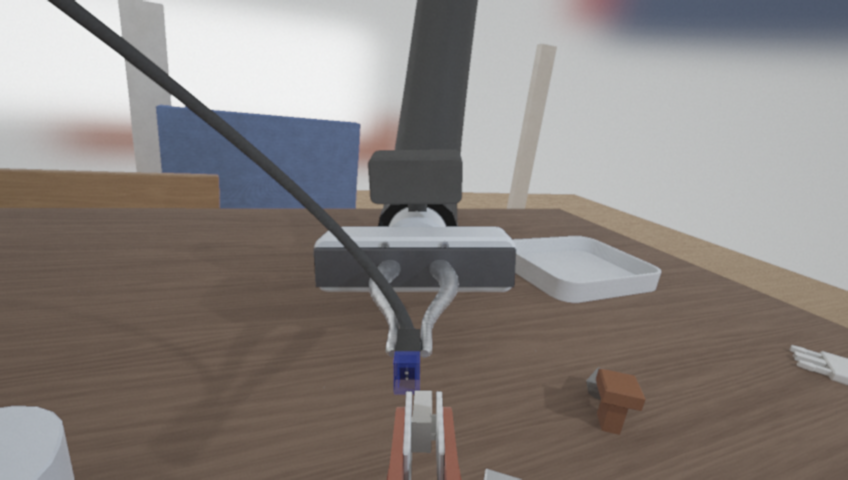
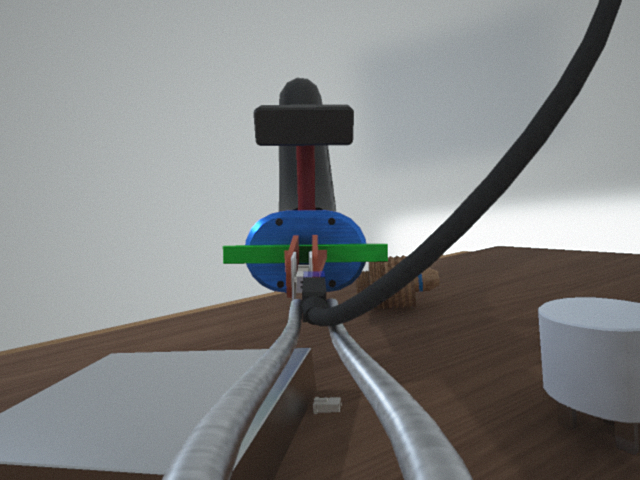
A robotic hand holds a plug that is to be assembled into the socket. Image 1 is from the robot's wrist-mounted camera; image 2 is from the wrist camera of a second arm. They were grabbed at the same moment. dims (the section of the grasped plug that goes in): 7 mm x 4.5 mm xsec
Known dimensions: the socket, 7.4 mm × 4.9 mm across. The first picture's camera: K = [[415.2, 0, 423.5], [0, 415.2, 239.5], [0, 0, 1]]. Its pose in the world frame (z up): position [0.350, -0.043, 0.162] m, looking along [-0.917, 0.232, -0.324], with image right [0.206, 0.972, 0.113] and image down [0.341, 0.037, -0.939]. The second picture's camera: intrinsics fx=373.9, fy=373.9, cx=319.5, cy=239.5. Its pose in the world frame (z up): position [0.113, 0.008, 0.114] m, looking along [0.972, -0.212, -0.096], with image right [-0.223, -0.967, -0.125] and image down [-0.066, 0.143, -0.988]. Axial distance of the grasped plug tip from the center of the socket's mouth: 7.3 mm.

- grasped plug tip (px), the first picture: [423, 401]
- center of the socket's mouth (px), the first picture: [406, 378]
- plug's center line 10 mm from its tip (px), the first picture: [421, 425]
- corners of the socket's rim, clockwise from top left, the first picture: [398, 367], [415, 367], [415, 390], [398, 390]
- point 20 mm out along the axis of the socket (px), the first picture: [403, 423]
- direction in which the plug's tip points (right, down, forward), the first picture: [0.04, -0.22, 0.97]
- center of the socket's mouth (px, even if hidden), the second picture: [314, 284]
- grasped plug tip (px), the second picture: [301, 284]
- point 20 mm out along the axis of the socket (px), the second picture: [313, 269]
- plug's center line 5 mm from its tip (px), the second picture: [302, 280]
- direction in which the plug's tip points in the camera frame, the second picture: [-0.02, 0.20, -0.98]
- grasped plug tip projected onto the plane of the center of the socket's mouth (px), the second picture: [301, 290]
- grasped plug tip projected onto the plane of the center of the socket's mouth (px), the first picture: [423, 386]
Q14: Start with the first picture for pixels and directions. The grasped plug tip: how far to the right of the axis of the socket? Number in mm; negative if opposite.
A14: 5.0
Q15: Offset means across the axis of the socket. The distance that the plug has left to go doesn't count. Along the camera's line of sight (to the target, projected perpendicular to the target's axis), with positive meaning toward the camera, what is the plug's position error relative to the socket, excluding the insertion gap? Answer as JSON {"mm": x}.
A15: {"mm": -2.4}
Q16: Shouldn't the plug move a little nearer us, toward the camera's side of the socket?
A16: Yes
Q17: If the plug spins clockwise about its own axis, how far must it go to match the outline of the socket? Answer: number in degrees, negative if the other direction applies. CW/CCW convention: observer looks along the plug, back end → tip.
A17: 0
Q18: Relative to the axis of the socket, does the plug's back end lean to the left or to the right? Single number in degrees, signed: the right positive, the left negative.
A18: -2
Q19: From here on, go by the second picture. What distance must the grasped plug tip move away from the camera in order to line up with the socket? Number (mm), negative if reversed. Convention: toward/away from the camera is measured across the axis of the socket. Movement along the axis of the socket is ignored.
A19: -2.8
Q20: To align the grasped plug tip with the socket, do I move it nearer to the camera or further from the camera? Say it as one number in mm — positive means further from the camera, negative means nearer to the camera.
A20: -2.8
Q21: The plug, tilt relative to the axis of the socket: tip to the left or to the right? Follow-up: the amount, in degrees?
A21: left, 2°
